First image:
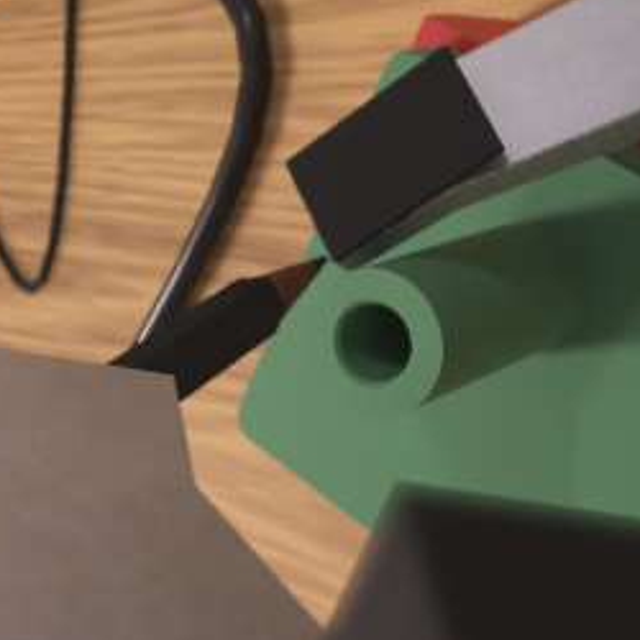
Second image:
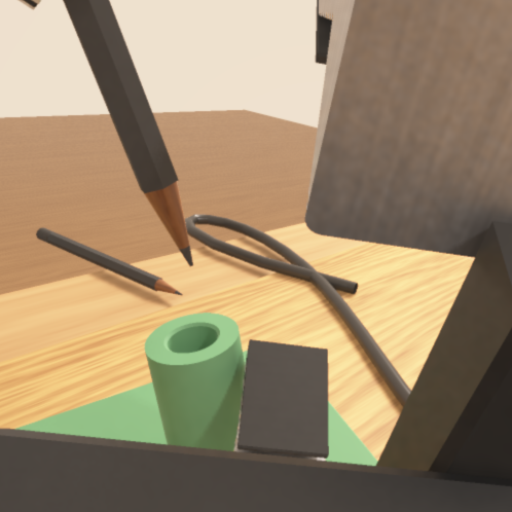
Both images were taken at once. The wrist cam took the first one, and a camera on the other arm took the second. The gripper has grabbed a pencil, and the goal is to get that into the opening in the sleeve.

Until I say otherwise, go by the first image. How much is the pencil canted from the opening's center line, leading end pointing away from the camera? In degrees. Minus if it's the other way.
2
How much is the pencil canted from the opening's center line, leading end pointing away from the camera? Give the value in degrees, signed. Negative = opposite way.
2
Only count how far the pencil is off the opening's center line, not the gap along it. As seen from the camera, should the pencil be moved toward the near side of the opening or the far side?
far
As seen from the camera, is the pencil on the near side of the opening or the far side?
near
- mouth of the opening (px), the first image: x=372, y=344
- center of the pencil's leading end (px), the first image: x=325, y=258
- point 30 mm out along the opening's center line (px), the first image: x=243, y=393
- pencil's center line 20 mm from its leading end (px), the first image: x=239, y=317
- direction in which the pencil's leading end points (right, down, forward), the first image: [0.59, -0.44, 0.67]
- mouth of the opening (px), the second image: x=192, y=337
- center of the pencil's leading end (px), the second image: x=191, y=265
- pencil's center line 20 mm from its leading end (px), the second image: x=151, y=164
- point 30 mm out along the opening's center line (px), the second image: x=166, y=212
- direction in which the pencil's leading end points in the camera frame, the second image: [0.27, 0.89, 0.38]
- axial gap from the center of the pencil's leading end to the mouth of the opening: 25.7 mm
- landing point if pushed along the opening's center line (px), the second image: x=213, y=380
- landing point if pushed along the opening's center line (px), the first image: x=435, y=227
